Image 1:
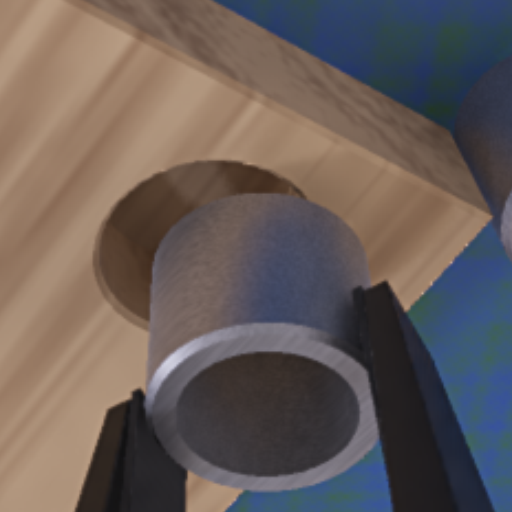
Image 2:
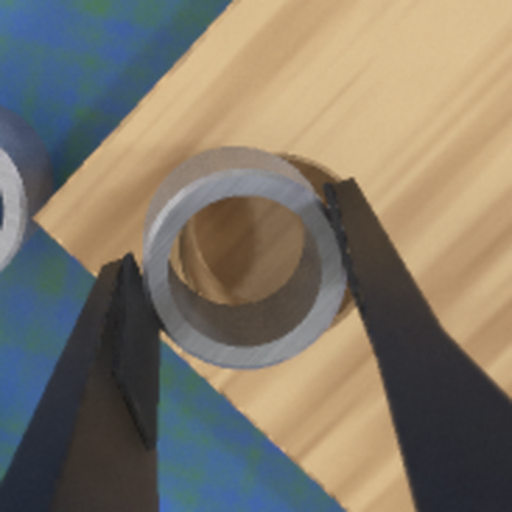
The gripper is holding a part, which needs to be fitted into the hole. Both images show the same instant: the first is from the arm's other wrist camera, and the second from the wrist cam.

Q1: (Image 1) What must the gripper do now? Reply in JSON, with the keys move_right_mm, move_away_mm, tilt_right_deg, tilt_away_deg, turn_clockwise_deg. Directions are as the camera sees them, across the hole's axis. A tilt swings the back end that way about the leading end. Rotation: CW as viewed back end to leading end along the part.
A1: {"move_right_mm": -5.9, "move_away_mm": -2.6, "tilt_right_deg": 7, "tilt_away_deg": -2, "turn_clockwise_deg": 0}
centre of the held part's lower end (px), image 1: (260, 275)
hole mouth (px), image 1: (208, 253)
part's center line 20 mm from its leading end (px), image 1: (267, 409)
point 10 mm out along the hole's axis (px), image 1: (218, 310)
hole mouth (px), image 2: (276, 249)
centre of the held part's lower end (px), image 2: (234, 237)
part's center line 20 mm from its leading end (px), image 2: (244, 270)
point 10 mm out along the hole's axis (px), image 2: (273, 268)
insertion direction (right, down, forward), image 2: [0.13, -0.16, 0.98]
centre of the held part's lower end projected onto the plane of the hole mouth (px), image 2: (236, 232)
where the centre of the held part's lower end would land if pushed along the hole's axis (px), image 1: (256, 259)
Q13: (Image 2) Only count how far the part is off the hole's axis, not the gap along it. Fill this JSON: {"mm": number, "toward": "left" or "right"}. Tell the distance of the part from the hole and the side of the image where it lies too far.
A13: {"mm": 6.3, "toward": "left"}
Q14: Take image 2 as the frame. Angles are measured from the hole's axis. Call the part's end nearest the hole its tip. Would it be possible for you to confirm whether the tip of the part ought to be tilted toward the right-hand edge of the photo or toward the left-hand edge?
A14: It ought to be tilted toward the right-hand edge.
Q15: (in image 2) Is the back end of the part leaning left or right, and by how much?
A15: Right, 7°
